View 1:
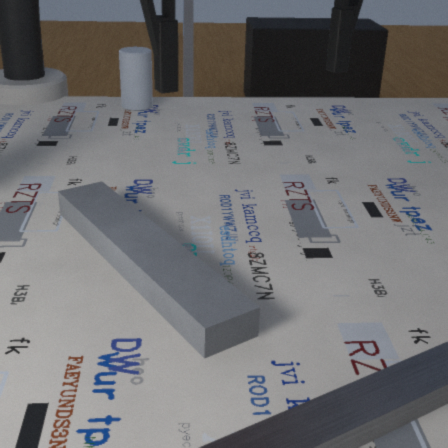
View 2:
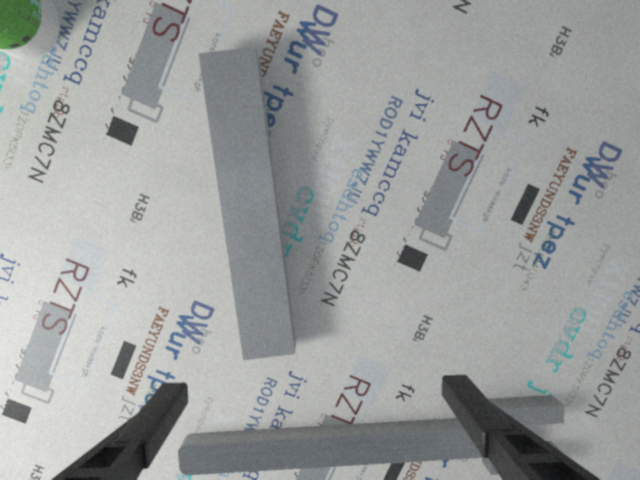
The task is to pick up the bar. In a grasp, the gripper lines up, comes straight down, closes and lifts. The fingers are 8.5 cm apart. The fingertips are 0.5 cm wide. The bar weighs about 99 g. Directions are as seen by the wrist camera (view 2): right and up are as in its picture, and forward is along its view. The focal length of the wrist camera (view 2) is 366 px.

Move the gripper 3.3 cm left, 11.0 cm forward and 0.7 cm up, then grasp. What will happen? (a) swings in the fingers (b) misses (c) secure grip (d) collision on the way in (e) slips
c
